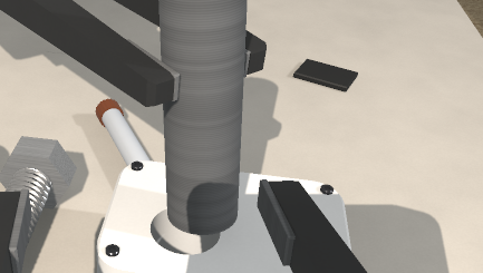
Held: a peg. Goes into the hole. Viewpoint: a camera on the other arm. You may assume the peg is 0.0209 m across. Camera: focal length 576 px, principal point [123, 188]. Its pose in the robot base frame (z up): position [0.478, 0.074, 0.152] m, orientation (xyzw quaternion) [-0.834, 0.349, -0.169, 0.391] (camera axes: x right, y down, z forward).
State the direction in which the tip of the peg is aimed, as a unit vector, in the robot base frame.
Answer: [-0.01, -0.12, -0.99]
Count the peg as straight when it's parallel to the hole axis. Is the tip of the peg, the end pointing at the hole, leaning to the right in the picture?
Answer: Yes
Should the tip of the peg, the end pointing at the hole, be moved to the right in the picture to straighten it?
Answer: No
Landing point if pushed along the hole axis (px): [200, 223]
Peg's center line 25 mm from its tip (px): [202, 140]
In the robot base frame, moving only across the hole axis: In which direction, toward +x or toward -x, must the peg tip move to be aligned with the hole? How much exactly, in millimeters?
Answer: 5 mm -x
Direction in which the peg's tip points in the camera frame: [0.07, 0.82, 0.56]
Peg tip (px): [202, 213]
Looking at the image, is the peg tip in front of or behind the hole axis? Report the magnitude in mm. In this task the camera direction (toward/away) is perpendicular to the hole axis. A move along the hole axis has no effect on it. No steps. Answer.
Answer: 3 mm behind
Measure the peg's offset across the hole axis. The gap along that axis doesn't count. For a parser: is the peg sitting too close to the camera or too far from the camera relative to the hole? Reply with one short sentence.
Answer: It is too far from the camera.
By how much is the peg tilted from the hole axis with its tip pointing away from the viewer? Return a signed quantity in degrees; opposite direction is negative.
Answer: -4.5
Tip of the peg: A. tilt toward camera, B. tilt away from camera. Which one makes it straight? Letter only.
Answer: B
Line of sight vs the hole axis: 46.7°
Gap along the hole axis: 4 mm
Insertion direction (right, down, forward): [-0.01, 0.77, 0.64]
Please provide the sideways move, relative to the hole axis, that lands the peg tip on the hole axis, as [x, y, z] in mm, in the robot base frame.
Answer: [-5.4, 1.7, 0.0]
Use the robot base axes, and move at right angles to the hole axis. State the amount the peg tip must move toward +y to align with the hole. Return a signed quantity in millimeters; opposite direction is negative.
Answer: +2
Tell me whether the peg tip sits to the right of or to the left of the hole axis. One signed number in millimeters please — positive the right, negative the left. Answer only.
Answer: +4
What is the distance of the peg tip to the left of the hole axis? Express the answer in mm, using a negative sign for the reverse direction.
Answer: -4
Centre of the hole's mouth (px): [185, 229]
